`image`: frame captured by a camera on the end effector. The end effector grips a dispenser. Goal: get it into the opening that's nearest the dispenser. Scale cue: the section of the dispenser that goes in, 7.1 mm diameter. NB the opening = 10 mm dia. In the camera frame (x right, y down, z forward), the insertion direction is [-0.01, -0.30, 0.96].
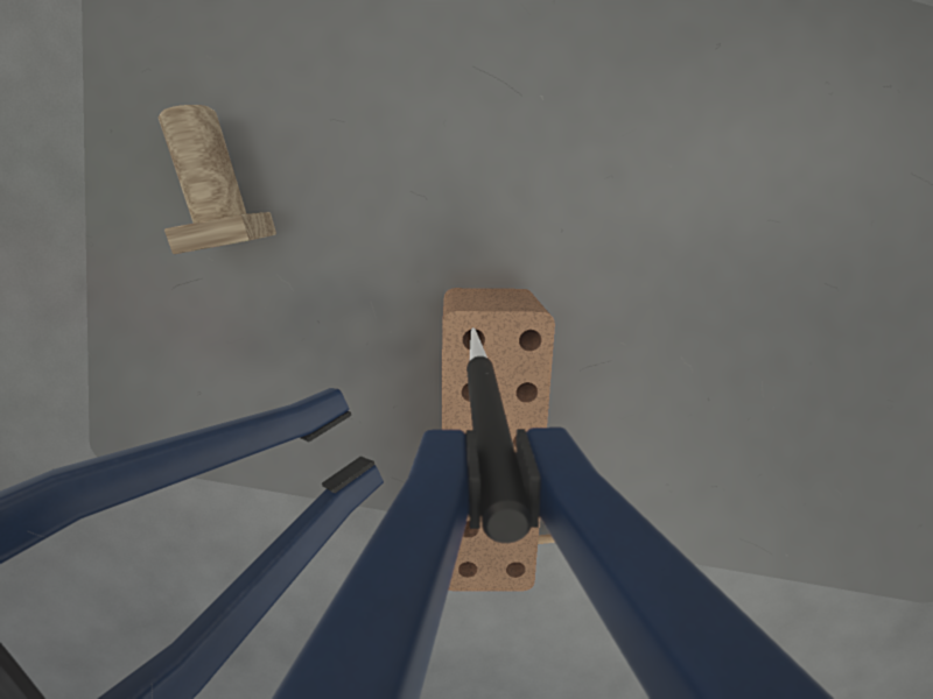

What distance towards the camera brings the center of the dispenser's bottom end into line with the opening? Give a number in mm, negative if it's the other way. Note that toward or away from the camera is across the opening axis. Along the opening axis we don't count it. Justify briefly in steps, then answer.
Leading end at (473, 329), opening at (473, 339)
Gap along the axis ≈ 1.9 mm
Pushed straight in, it lands at (472, 328)
Its miss has a component of 11.6 px towards the camera
Scale that way ≈ 2.22 px/mm
Offset = 11.6 / 2.22 = 5.2 mm
Answer: -5.2
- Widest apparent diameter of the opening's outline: 23 px
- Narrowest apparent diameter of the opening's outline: 22 px
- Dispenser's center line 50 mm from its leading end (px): (480, 370)
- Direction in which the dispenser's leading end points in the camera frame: [-0.01, -0.30, 0.96]
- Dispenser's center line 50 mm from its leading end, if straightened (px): (480, 370)
